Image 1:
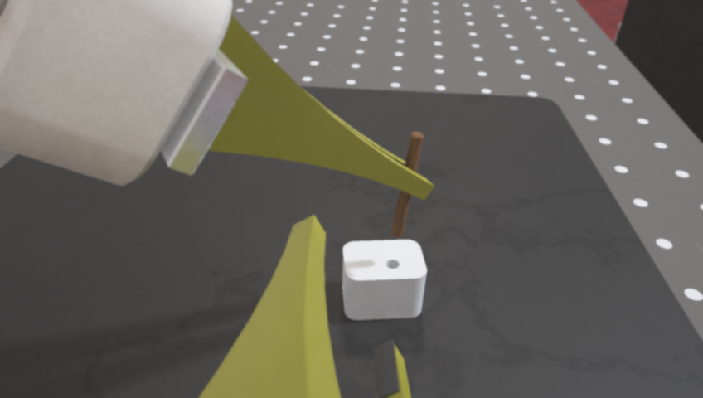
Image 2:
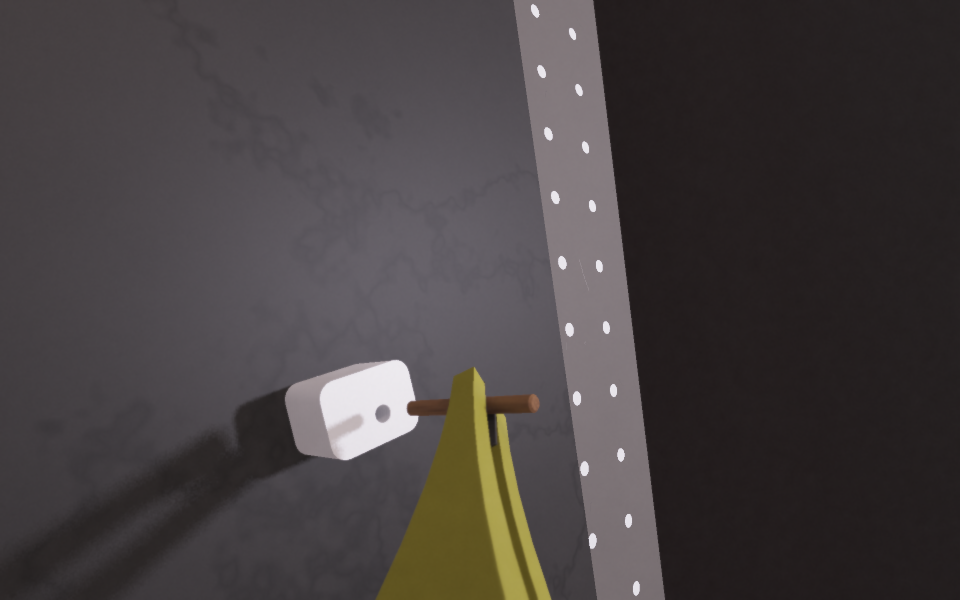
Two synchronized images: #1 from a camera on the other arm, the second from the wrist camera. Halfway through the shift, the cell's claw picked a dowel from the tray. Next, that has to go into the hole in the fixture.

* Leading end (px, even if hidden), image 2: (410, 408)
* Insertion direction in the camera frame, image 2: [-0.70, 0.13, 0.70]
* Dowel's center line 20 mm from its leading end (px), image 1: (404, 196)

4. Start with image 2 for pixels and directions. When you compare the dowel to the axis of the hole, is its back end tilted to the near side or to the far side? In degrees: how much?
Far side, 5.0 degrees

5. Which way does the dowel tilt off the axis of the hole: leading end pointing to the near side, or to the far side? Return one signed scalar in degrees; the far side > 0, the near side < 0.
-5.0
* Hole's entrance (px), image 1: (392, 263)
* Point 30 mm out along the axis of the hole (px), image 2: (440, 415)

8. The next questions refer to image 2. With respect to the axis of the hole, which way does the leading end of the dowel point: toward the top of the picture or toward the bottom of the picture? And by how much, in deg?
Down, 2.1 degrees

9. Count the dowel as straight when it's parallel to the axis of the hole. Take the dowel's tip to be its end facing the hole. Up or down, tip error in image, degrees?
Down 2.1°
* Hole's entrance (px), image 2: (383, 413)
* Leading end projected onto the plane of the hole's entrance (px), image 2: (384, 408)
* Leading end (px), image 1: (396, 235)
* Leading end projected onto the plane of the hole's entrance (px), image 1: (393, 261)
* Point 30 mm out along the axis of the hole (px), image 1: (397, 208)
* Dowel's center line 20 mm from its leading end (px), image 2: (456, 406)

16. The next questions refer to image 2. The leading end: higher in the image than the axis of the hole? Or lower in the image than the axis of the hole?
Higher

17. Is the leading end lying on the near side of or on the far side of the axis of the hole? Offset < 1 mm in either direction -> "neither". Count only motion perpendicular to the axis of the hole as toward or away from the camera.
neither
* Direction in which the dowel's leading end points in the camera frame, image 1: [-0.12, 0.82, 0.56]
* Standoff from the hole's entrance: 14.9 mm
